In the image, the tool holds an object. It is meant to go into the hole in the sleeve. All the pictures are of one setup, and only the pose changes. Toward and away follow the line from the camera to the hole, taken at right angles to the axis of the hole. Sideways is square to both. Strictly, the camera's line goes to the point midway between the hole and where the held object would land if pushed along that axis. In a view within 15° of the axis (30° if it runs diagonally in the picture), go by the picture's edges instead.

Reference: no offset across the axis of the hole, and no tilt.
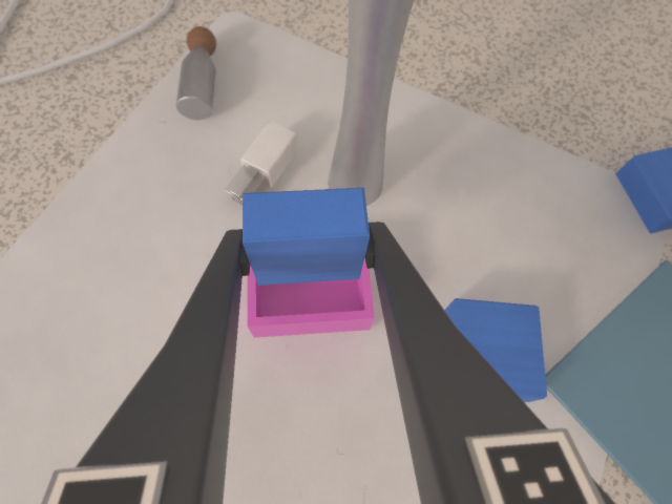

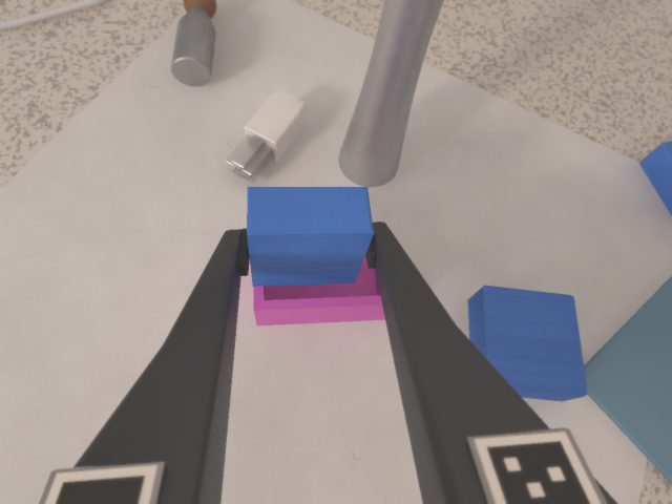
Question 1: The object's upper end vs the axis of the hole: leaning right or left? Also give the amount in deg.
right, 0.4°

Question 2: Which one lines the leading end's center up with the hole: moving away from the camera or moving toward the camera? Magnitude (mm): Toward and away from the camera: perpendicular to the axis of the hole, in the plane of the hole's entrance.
away, 1.2 mm

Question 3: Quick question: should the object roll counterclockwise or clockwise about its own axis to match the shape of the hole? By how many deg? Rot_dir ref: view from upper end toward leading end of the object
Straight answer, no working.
0.0°

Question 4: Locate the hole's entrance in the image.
[324, 266]

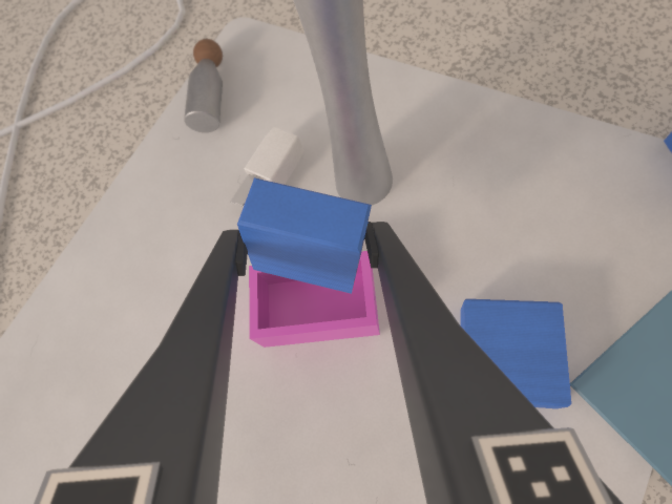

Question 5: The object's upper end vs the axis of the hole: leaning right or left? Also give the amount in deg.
right, 10.6°

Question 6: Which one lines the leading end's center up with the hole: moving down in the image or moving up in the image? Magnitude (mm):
down, 4.7 mm

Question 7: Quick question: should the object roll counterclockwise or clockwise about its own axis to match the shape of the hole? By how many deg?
counterclockwise, 18.1°

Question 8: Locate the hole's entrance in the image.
[309, 294]

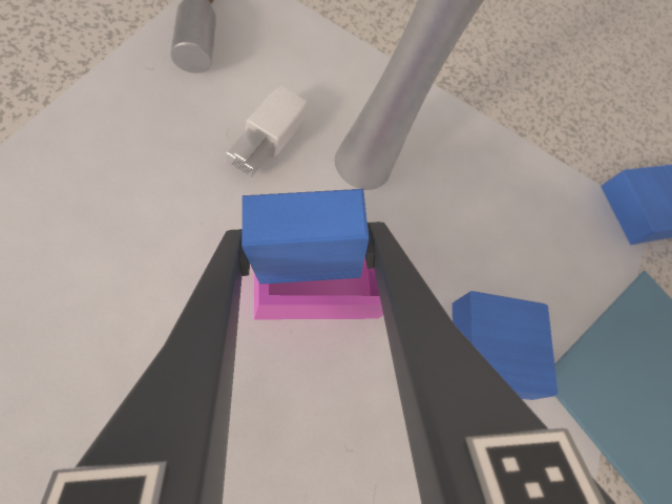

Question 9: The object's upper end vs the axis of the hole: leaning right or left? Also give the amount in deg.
left, 10.6°

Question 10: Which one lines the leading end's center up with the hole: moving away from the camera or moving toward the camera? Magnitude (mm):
away, 3.7 mm

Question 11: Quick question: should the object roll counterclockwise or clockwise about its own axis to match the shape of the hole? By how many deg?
clockwise, 0.2°

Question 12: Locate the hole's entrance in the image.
[326, 264]

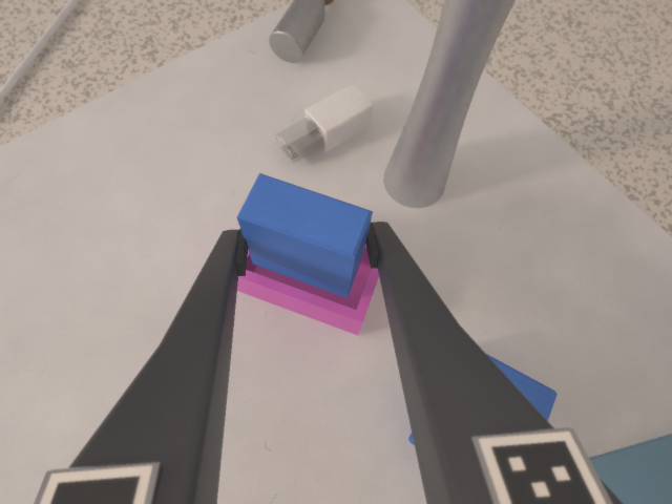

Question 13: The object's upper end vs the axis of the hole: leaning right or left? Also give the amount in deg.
0.0°

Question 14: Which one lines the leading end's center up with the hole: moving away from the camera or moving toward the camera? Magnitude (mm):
away, 1.5 mm

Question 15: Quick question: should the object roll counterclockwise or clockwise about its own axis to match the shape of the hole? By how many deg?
0.0°

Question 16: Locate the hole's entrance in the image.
[310, 259]

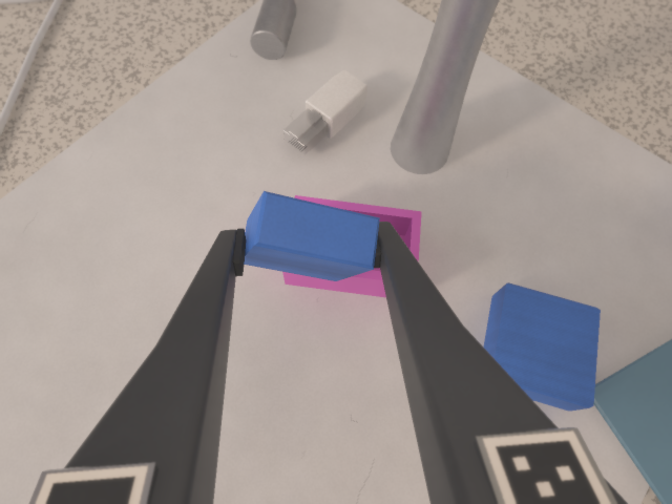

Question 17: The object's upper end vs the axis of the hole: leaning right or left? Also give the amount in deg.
right, 16.2°

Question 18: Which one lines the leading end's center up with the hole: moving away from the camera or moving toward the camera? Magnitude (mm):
away, 8.0 mm

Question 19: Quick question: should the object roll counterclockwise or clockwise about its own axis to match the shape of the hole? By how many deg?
clockwise, 1.3°

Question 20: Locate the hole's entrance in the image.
[353, 238]

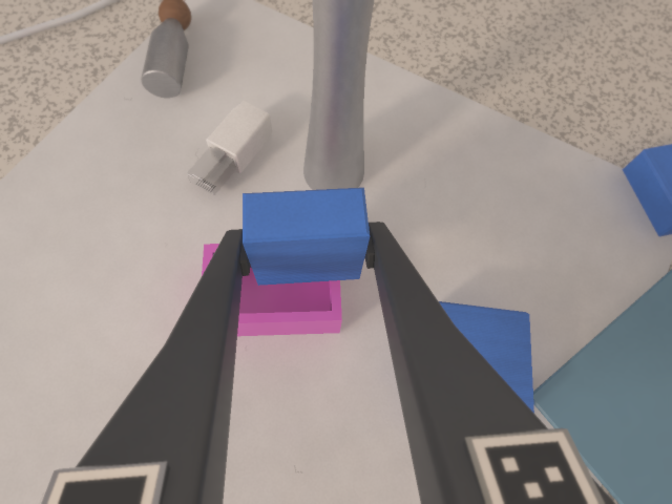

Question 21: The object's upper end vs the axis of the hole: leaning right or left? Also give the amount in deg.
0.0°

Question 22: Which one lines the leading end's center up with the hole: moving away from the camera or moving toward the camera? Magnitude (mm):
toward, 2.4 mm

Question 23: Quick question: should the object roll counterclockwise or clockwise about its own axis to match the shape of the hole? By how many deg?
clockwise, 2.0°

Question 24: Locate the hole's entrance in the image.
[271, 281]

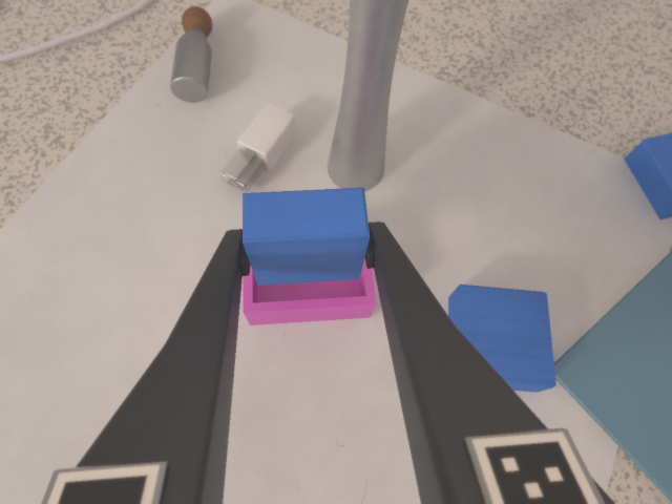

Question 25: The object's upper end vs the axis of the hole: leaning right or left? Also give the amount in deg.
left, 0.2°

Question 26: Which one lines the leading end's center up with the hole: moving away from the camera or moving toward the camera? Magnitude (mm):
away, 2.7 mm

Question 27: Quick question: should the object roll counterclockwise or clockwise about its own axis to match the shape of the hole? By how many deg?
0.0°

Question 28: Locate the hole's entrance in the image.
[308, 270]
